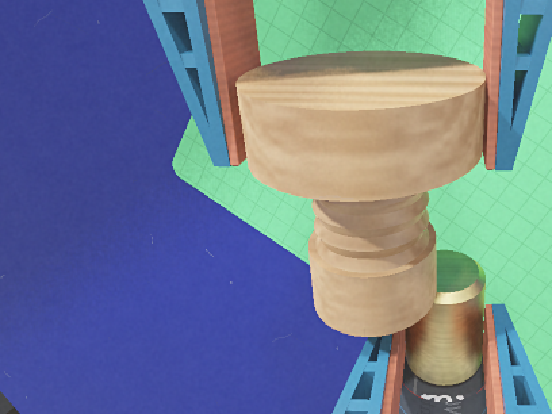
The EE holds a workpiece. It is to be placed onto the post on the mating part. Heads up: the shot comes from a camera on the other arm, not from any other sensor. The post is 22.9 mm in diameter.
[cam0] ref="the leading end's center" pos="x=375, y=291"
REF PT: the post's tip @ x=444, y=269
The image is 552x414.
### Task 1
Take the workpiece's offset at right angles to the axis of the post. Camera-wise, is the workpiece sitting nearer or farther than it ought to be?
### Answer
nearer

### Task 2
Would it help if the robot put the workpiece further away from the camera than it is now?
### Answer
Yes
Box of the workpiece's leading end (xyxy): [314, 255, 435, 337]
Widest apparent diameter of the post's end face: 68 px
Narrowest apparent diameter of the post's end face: 43 px
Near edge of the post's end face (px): x=447, y=292
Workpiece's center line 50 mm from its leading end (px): x=366, y=106
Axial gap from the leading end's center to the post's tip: 1 mm
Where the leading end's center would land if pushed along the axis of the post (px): x=376, y=294
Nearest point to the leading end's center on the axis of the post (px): x=445, y=267
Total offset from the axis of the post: 21 mm
